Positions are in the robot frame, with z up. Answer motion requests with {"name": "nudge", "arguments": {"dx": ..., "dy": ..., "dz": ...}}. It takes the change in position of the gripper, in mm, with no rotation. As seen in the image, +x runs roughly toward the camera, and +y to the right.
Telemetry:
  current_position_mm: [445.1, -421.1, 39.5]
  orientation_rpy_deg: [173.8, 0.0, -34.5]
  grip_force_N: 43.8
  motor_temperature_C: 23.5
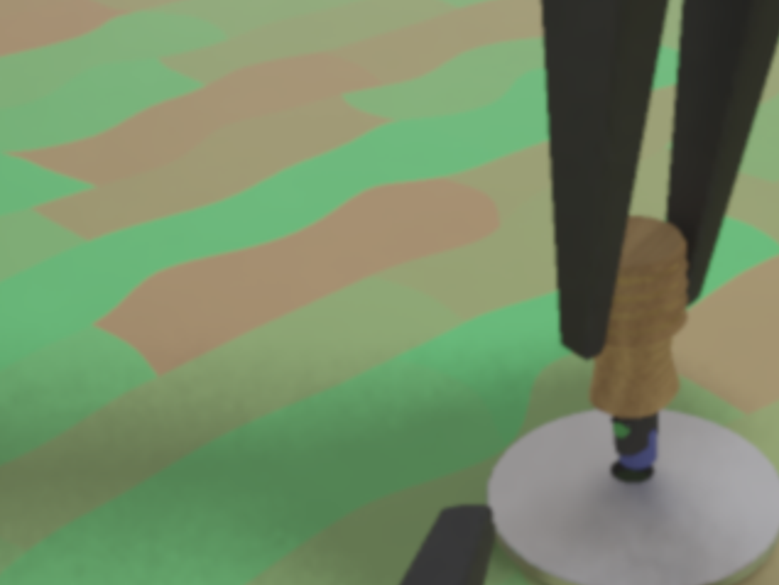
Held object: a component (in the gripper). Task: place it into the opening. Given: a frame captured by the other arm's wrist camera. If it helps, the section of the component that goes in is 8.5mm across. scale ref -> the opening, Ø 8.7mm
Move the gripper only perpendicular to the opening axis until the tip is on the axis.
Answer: {"name": "nudge", "arguments": {"dx": 2.5, "dy": -0.9, "dz": 0.0}}

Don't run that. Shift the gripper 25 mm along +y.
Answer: {"name": "nudge", "arguments": {"dx": 0.0, "dy": 25.0, "dz": 0.0}}
